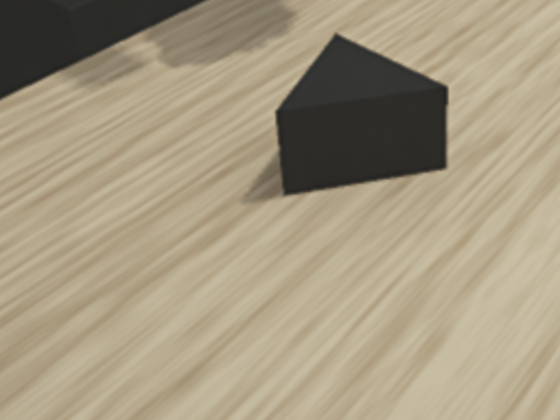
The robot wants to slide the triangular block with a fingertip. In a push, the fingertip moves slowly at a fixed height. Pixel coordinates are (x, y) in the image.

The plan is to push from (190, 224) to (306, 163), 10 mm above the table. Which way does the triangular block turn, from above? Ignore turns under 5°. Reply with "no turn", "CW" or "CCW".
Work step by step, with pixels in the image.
In the image, it goes mostly right.
The center of mass is at (355, 116). Projected to the push's height, it's at (356, 136).
The push's line passes through the center of mass.
Pushing right, through the center of mass, slides it with almost no turn.
Answer: no turn
